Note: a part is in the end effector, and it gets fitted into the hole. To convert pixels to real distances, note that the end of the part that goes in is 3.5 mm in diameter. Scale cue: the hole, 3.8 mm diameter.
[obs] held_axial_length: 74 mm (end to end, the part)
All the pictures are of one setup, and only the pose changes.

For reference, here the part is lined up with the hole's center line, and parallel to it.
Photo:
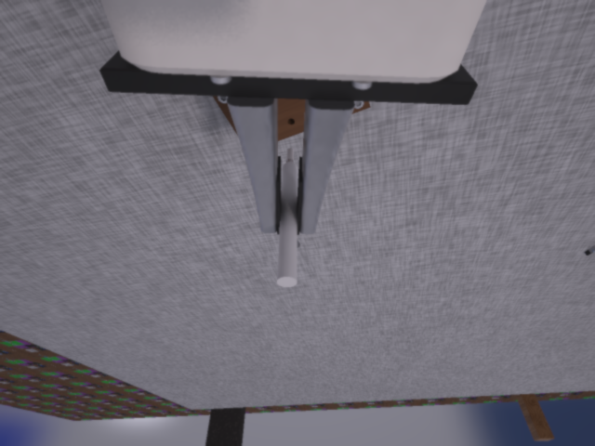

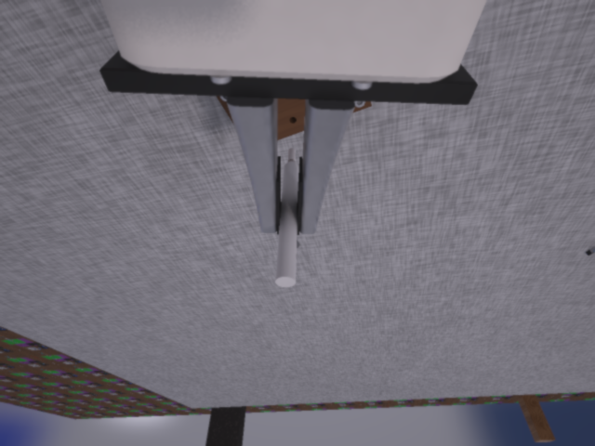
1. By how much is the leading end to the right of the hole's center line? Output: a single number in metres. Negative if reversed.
0.000
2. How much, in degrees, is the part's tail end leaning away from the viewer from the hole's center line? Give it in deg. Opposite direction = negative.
0
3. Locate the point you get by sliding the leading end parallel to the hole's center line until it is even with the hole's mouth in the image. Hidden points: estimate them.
(292, 120)
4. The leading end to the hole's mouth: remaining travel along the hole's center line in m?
0.029 m

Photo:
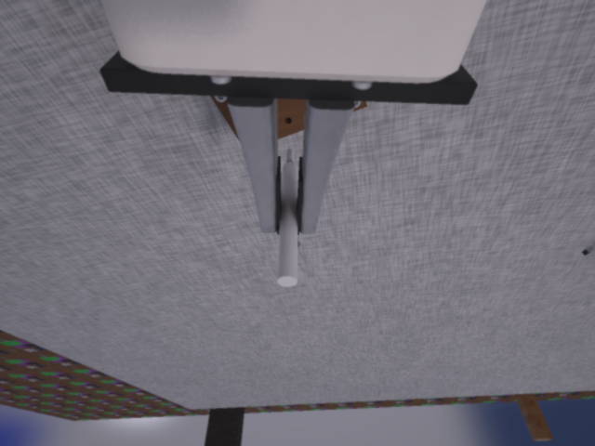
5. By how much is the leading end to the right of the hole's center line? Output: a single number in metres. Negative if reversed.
+0.001
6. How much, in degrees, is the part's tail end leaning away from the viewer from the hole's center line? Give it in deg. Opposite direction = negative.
0
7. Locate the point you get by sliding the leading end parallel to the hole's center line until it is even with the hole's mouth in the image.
(290, 121)
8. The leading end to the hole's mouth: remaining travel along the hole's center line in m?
0.027 m

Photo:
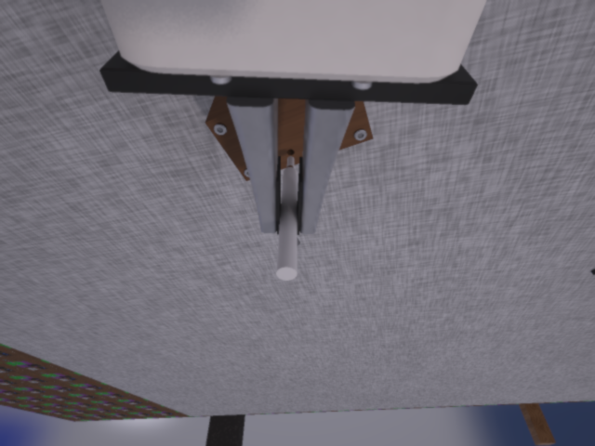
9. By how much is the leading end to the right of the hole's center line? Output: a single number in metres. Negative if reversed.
0.000
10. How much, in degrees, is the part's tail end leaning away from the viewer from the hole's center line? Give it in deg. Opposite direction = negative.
-7
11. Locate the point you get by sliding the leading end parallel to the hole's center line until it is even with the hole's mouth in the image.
(291, 149)
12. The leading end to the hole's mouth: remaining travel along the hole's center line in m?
0.008 m

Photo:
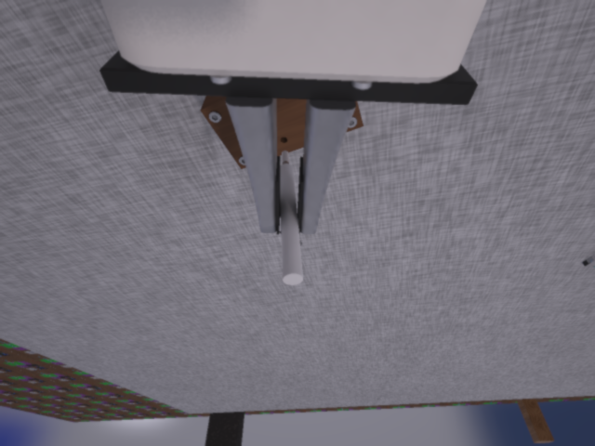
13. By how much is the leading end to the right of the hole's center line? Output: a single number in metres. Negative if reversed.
+0.001
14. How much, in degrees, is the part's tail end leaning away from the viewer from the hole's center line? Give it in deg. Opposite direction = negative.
-2
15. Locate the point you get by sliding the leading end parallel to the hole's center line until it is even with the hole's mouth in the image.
(285, 133)
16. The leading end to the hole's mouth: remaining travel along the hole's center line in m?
0.018 m

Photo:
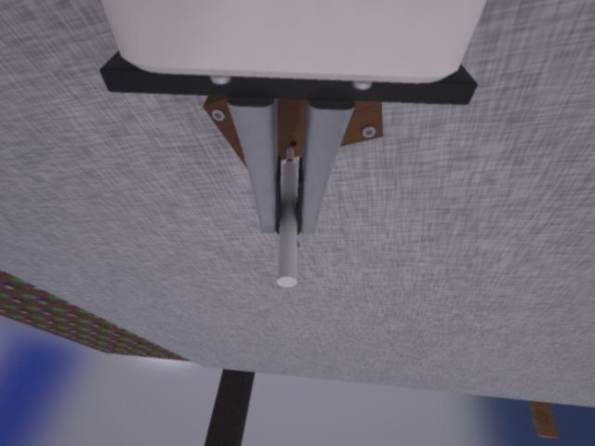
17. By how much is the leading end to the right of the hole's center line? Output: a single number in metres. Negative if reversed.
0.000
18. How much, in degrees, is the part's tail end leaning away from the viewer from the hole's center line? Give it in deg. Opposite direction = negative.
-7
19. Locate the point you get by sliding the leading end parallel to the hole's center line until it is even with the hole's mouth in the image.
(291, 146)
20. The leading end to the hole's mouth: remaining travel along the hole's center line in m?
0.003 m

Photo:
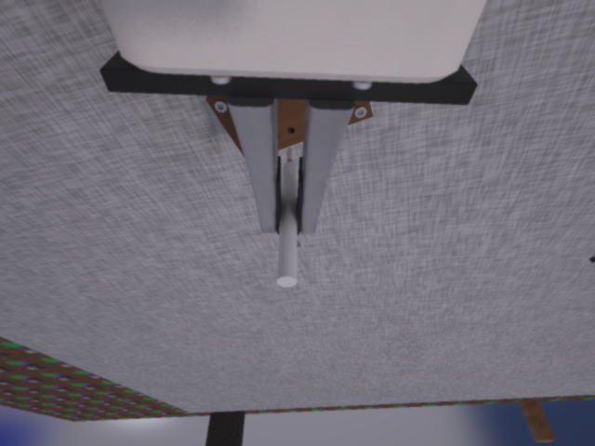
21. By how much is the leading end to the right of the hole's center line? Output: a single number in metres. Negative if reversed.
0.000
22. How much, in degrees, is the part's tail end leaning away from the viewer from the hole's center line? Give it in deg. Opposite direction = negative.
0
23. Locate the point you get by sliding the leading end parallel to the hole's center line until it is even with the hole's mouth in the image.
(291, 130)
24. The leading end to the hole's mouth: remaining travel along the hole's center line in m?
0.018 m

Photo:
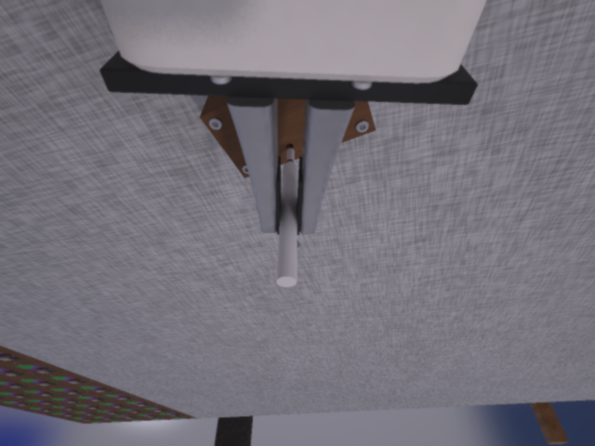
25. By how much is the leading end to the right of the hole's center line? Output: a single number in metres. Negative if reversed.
+0.001
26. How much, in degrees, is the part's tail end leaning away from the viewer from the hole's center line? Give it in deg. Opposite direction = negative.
0
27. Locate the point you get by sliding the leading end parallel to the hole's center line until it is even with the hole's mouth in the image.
(290, 144)
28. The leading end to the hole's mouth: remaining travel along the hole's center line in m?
0.005 m
